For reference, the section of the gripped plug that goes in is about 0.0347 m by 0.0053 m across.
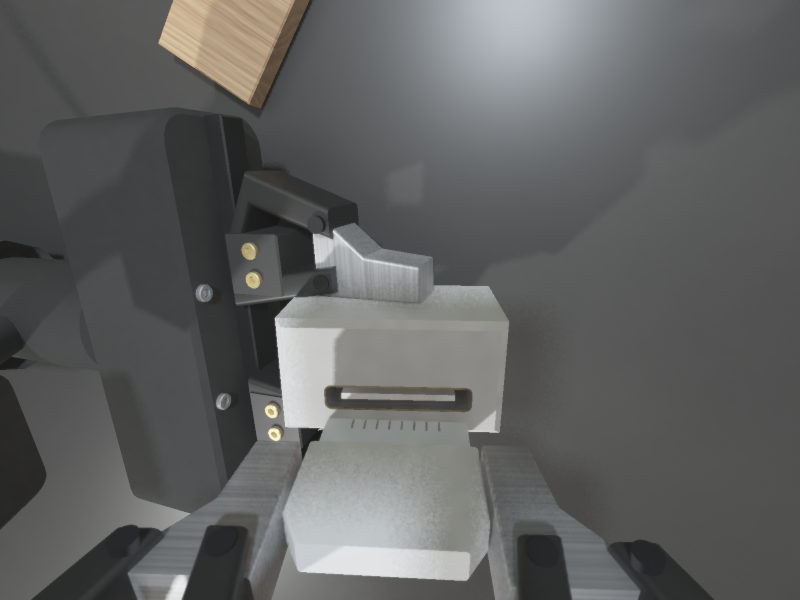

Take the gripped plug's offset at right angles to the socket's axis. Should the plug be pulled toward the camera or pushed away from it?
pulled

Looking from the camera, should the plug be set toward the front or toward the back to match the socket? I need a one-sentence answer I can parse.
It should be set toward the front.

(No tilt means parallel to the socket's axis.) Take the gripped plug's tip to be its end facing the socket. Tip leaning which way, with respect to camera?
Toward the camera.

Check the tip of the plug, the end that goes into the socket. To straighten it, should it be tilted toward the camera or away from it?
Away from it

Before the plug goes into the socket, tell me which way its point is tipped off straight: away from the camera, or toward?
Toward
